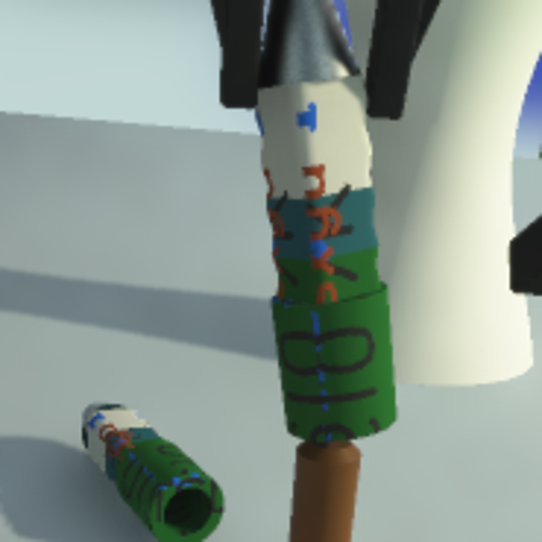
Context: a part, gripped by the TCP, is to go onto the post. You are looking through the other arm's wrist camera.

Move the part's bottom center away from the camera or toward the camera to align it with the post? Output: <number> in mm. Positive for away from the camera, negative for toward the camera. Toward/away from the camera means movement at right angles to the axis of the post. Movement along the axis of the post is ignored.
-1
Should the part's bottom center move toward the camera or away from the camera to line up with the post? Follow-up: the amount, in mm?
toward, 1 mm
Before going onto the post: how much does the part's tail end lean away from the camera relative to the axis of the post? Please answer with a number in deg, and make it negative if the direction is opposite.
+2
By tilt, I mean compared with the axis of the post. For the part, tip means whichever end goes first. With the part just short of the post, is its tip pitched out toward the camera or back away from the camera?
Out toward the camera
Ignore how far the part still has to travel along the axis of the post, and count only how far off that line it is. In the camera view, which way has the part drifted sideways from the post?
To the right
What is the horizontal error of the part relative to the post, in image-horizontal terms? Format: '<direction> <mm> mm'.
right 2 mm
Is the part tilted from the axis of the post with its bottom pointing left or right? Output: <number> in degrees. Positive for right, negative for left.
+11
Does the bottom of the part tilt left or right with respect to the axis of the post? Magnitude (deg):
right, 11°
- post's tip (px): (329, 440)
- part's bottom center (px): (341, 423)
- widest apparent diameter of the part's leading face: 110 px
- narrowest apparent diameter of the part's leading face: 34 px
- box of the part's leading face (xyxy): [287, 406, 397, 442]
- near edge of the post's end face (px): (329, 448)
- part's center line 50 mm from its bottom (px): (311, 117)
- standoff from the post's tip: 3 mm
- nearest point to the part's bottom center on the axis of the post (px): (331, 424)
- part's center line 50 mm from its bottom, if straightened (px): (375, 116)
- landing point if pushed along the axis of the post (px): (339, 440)
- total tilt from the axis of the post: 12°
